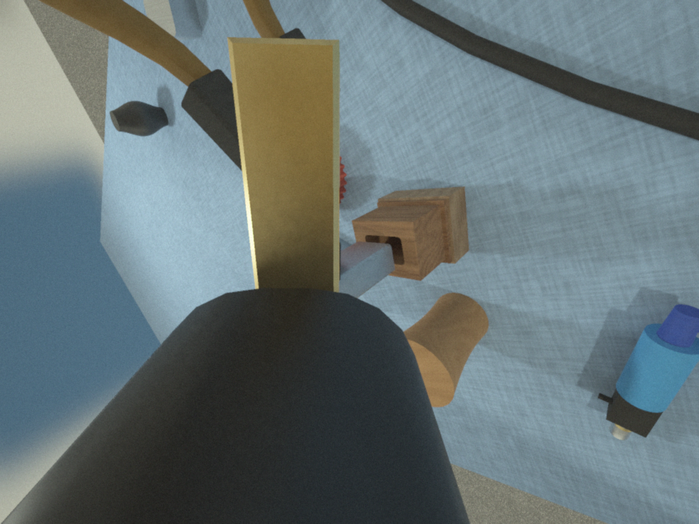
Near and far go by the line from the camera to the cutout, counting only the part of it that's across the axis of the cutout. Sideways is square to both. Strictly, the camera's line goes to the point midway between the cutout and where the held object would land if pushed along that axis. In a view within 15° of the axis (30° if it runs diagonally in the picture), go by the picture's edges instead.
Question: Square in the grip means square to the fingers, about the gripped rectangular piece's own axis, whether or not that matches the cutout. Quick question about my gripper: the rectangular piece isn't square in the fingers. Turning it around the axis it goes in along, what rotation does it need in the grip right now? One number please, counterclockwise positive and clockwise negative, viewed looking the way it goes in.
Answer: -10°
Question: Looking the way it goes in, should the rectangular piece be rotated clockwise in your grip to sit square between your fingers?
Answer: Yes
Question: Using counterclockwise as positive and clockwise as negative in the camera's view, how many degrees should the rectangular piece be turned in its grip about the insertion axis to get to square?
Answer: -10°
